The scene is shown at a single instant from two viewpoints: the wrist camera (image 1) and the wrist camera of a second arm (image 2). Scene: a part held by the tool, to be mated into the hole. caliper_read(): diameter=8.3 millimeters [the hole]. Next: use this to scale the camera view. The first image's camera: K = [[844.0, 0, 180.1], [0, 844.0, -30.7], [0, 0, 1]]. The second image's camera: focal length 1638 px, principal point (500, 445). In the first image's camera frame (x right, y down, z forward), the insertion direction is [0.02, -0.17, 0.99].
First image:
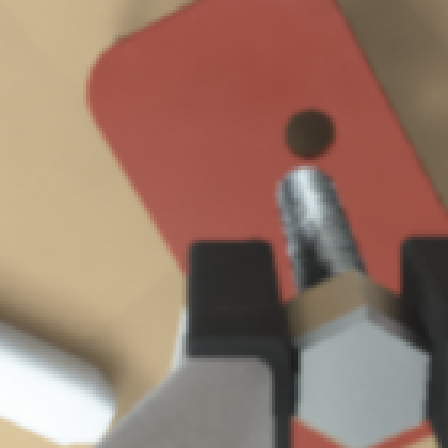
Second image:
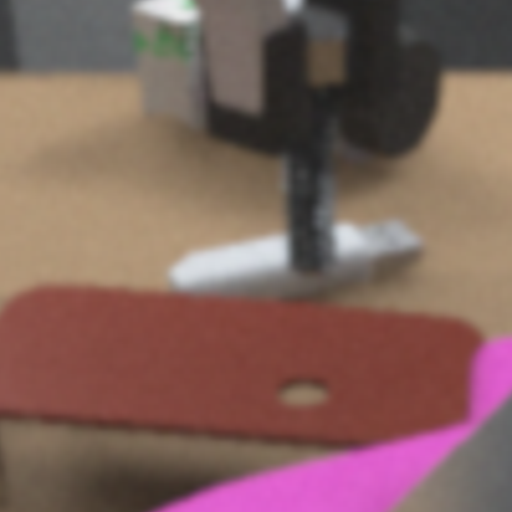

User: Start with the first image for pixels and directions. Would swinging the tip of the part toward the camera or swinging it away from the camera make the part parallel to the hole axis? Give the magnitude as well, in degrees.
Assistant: 0°
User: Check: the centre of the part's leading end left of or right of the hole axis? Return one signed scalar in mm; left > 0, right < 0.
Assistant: 3.1
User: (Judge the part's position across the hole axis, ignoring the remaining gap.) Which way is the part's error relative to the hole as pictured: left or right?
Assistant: Left
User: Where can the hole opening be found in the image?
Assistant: (310, 134)
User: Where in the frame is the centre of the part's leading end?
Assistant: (306, 193)
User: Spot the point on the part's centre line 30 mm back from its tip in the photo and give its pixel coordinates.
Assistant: (345, 329)
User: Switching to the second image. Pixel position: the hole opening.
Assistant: (303, 391)
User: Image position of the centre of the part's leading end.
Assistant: (311, 264)
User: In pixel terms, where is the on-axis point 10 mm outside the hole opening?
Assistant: (301, 336)
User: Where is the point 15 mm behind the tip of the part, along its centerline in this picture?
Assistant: (308, 174)
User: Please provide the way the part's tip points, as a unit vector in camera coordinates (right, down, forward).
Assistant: [-0.03, 0.83, 0.56]
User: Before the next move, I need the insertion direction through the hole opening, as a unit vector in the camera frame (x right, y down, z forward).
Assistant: [-0.03, 0.83, 0.56]
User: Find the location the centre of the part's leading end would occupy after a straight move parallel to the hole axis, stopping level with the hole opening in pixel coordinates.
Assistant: (315, 382)
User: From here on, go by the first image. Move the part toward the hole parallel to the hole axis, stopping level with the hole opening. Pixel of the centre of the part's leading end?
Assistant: (289, 135)
